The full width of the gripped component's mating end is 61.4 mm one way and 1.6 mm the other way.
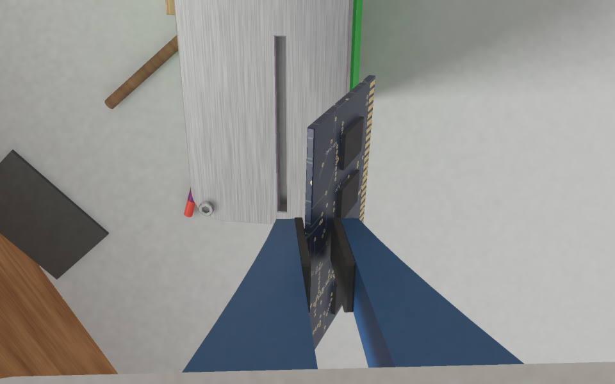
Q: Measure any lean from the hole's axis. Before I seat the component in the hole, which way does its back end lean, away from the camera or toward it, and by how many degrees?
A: Away from the camera, by 4 degrees.

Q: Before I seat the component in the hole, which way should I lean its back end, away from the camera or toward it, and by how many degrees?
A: Toward the camera, by 4 degrees.

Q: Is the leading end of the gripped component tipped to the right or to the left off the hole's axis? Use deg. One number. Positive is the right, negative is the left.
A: 18

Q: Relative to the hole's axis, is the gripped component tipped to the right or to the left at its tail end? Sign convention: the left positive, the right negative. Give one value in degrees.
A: 18

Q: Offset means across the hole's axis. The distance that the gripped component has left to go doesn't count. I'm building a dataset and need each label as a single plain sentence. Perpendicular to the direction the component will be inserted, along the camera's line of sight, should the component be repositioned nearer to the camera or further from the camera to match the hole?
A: It should be repositioned further from the camera.

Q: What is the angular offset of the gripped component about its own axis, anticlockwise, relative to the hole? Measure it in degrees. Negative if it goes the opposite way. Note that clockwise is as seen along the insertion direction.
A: -1

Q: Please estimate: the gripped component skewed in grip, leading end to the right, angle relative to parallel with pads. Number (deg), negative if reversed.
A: 28
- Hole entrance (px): (281, 130)
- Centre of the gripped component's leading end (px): (363, 185)
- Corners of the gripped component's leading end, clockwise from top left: (369, 78), (375, 79), (359, 276), (354, 274)
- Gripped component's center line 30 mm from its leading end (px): (319, 241)
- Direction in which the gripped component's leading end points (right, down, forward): [0.41, -0.43, 0.81]
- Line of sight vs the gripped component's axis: 33°
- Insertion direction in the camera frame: [0.11, -0.46, 0.88]
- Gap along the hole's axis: 41.9 mm
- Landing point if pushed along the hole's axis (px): (367, 127)
